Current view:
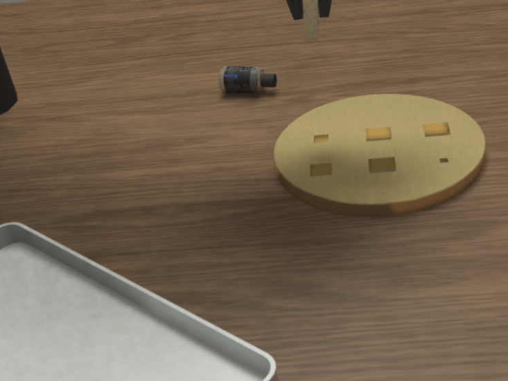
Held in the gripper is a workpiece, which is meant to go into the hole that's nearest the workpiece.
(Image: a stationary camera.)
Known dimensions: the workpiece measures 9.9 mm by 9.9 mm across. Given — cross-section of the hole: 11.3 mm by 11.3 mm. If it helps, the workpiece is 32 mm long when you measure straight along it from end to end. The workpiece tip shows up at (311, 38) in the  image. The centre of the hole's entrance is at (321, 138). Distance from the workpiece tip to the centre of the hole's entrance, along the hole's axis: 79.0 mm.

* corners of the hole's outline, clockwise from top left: (313, 135), (328, 134), (328, 141), (313, 142)
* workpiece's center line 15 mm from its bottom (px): (310, 16)
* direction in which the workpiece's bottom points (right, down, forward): [0.02, 0.85, 0.53]
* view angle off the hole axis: 60°
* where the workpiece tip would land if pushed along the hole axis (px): (321, 136)
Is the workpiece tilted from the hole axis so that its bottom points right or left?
left
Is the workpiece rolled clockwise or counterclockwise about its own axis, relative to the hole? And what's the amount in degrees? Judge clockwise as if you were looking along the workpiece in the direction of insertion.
Can't tell exactly from this view: probably between 24° clockwise and 10° counterclockwise. I'd look again from closer, or from another side.
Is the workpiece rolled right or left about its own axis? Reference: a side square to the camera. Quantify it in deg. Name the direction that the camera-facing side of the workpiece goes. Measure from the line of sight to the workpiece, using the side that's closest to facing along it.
Hard to tell from this view: probably between 27° left and 7° right. A closer look or another angle would help.
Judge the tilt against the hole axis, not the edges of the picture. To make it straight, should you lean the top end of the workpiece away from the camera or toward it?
toward
